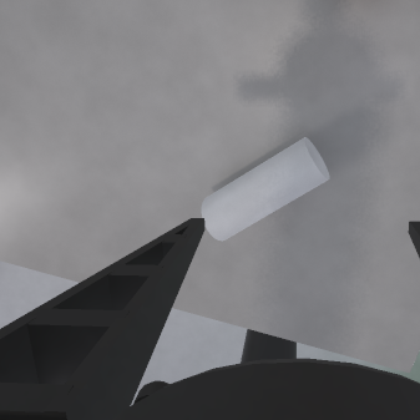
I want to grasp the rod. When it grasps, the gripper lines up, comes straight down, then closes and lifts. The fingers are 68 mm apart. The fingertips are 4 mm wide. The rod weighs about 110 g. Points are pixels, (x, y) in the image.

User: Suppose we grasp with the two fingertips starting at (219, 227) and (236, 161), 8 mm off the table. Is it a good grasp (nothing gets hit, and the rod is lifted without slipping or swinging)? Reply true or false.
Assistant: false
